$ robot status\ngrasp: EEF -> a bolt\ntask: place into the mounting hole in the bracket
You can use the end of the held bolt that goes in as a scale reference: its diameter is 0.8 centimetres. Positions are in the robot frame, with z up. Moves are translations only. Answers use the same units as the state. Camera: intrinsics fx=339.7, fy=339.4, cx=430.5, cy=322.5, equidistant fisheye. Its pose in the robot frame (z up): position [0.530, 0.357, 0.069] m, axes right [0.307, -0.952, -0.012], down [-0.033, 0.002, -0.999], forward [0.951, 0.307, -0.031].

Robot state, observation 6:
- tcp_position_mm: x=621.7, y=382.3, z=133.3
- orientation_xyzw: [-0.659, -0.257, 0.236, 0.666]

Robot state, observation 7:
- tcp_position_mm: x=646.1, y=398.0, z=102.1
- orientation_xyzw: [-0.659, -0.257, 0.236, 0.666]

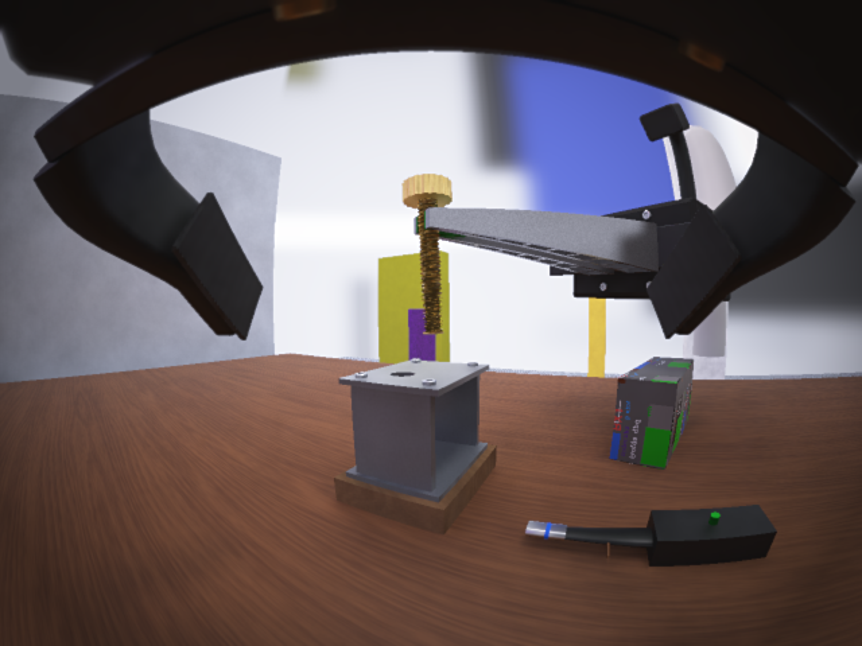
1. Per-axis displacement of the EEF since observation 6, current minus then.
x=24.4, y=15.7, z=-31.2

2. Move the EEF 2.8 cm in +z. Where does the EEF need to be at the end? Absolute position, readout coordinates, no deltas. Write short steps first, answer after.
Now at x=646.1, y=398.0, z=102.1
Move by x=0.0, y=0.0, z=28.0
x: 646.1 + 0.0 = 646.1
y: 398.0 + 0.0 = 398.0
z: 102.1 + 28.0 = 130.1
Answer: x=646.1, y=398.0, z=130.1
